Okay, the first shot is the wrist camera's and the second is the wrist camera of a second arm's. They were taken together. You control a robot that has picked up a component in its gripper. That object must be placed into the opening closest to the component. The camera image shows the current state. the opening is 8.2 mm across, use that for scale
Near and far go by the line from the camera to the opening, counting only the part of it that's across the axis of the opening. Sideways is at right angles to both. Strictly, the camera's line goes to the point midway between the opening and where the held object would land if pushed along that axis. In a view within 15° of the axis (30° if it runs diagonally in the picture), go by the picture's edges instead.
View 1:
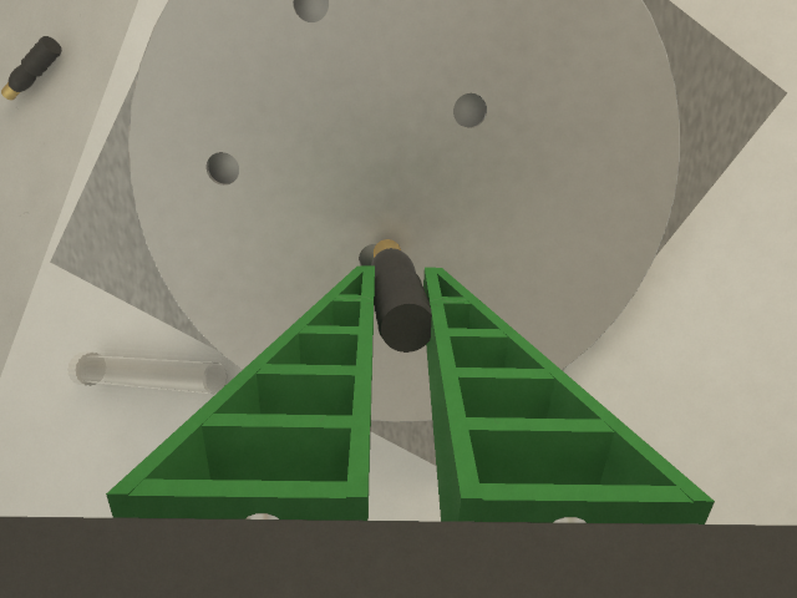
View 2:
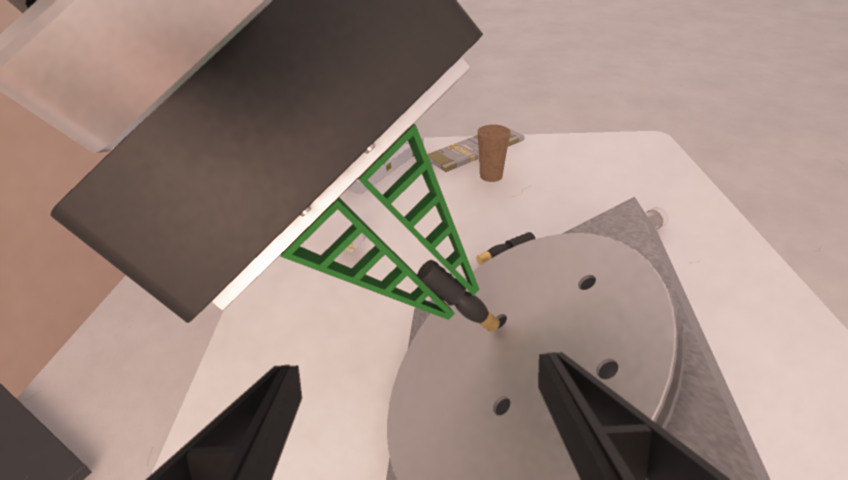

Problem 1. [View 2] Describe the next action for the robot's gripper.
Tilt the component's tail end 5° right and 2° closer to the camera, pivoting on its leading end. Shift the component 3.3 mm right and 2.7 mm farther from the camera. Then guide it straight in.
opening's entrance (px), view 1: (374, 259)
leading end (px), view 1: (387, 252)
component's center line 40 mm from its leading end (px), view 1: (404, 317)
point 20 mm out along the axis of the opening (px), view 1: (373, 284)
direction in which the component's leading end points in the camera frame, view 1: [-0.10, -0.38, 0.92]
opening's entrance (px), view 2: (499, 321)
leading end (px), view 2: (493, 325)
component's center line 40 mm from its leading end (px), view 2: (433, 276)
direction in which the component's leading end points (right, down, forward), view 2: [0.69, 0.60, 0.40]
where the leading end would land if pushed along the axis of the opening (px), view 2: (497, 328)
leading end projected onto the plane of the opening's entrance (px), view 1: (386, 249)
